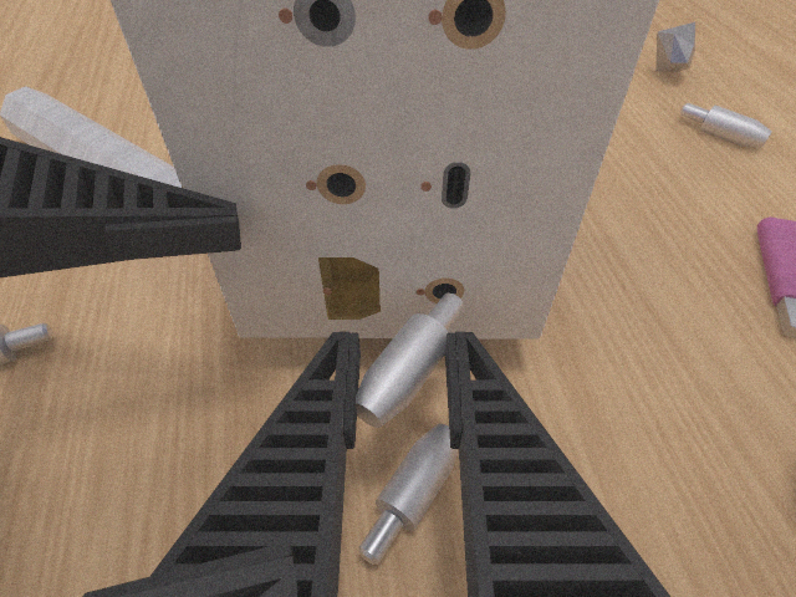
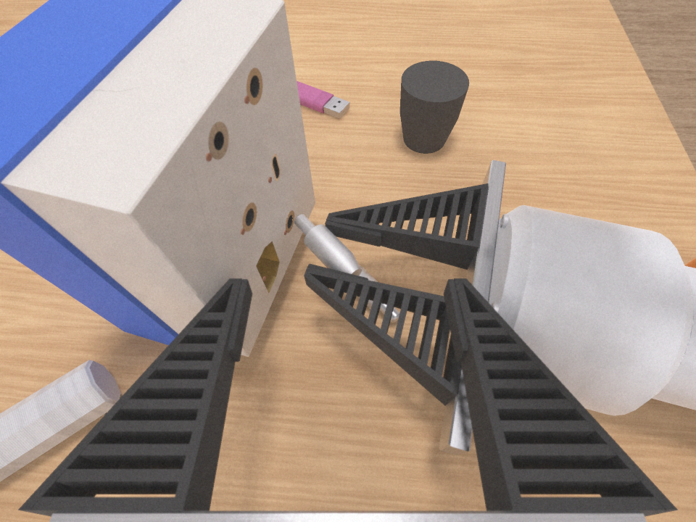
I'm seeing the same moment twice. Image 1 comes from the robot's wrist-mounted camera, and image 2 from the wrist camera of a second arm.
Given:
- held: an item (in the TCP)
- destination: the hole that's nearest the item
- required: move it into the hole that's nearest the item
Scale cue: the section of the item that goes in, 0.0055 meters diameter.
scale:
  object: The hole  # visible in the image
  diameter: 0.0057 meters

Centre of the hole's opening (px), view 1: x=444, y=291
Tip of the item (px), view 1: x=455, y=299
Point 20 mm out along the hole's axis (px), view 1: x=449, y=362
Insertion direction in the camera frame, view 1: [0.00, -0.77, 0.63]
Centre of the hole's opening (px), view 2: x=290, y=221
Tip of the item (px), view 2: x=298, y=218
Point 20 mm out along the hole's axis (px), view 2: x=336, y=232
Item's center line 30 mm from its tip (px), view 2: x=345, y=266
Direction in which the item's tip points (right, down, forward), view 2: [-0.65, -0.65, 0.39]
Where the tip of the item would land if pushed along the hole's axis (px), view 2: x=291, y=216
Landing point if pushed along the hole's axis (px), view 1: x=454, y=290
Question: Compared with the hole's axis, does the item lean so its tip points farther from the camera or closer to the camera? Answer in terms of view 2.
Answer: Farther
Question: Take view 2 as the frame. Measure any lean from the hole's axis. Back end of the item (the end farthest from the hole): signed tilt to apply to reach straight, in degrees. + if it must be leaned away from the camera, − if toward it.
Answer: 19°
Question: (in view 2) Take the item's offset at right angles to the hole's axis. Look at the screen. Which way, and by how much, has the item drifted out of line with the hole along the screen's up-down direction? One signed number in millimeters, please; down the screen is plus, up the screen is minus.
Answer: -2 mm
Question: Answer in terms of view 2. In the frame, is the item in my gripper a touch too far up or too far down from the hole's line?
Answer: up
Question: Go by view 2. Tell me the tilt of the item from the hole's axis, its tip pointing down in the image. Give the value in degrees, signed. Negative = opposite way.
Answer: -28
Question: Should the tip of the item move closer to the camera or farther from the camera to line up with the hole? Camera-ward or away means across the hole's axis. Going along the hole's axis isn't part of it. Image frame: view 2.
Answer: Closer
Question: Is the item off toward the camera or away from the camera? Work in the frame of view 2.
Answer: away from the camera
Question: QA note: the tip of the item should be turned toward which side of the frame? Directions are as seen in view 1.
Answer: Left
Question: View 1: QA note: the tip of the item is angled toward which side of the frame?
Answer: Right
